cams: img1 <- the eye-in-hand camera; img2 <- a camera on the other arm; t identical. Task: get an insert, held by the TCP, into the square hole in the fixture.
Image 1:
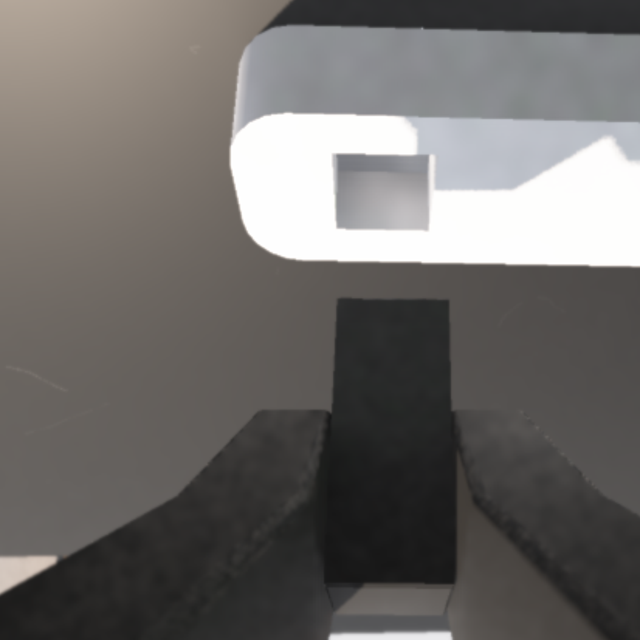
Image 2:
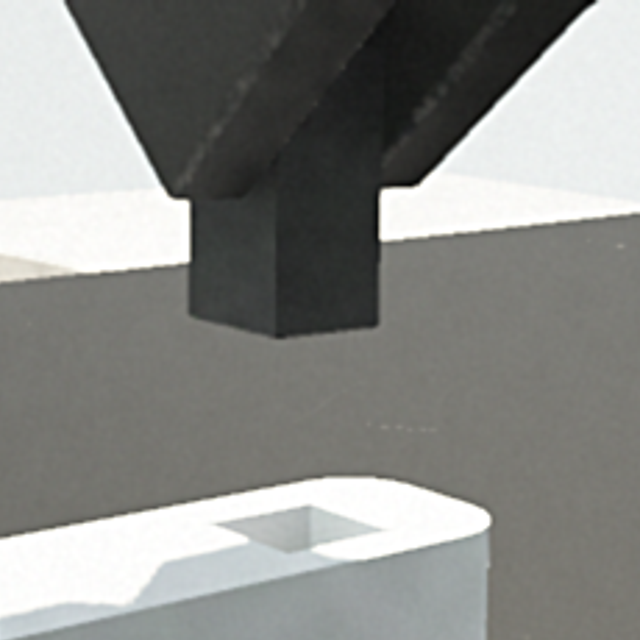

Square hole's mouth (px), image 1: (383, 194)
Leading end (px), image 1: (392, 329)
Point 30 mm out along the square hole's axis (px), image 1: (383, 396)
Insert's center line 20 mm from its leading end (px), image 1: (390, 480)
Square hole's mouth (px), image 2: (299, 527)
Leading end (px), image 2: (284, 323)
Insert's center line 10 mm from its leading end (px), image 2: (285, 218)
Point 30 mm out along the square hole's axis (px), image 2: (297, 222)
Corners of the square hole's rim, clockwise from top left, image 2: (204, 523), (309, 502), (393, 530), (288, 553)
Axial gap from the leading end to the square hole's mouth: 20.3 mm
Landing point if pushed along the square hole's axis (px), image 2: (286, 527)
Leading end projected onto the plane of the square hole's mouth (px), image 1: (392, 198)
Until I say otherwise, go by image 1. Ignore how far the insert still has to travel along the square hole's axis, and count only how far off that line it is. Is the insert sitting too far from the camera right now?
Yes
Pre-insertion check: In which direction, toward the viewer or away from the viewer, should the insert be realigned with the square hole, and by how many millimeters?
Toward the viewer, 0.7 mm
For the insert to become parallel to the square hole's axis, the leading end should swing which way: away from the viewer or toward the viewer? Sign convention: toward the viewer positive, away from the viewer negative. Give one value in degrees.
0
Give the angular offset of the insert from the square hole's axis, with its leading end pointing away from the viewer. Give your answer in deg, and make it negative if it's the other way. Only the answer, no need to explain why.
0
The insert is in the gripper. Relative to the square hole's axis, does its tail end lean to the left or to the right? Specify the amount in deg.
1 deg left
